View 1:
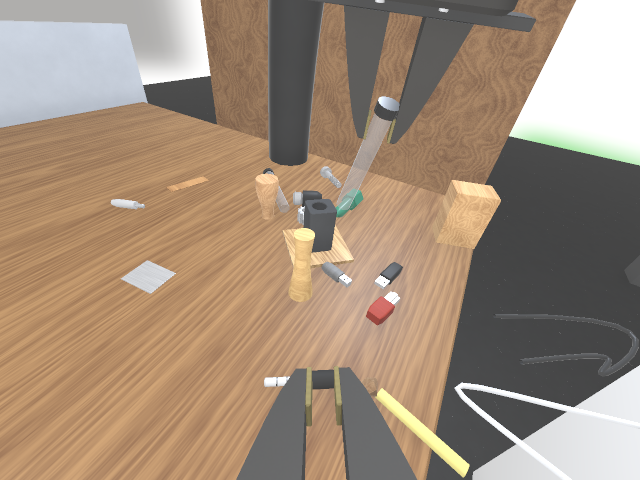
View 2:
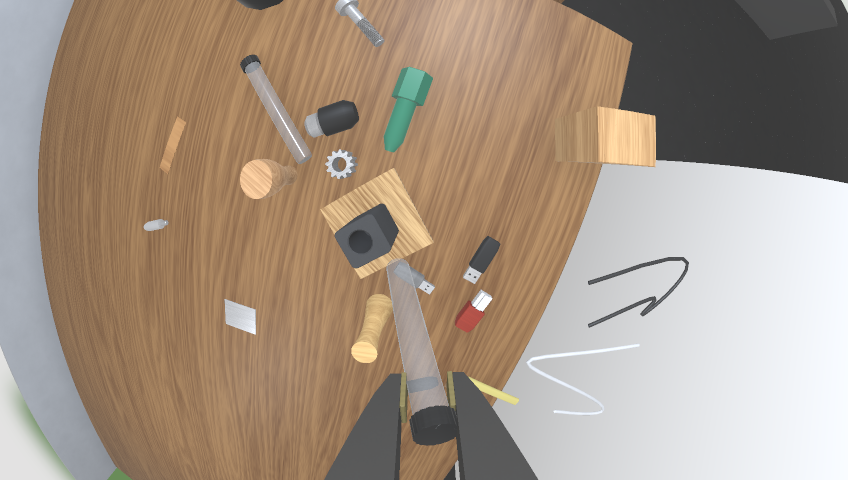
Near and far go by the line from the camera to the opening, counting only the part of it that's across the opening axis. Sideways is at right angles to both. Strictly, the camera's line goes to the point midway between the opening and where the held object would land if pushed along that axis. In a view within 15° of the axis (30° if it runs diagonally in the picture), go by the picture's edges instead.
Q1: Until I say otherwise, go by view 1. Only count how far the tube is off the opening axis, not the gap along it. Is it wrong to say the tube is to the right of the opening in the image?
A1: No
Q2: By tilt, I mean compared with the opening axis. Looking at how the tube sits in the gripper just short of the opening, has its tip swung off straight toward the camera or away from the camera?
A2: Its tip has swung 16° away from the camera.
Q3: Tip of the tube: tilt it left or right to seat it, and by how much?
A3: Right by 10°
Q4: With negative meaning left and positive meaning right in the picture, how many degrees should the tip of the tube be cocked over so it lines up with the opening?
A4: 10°
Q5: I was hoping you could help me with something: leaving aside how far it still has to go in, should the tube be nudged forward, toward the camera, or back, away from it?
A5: back
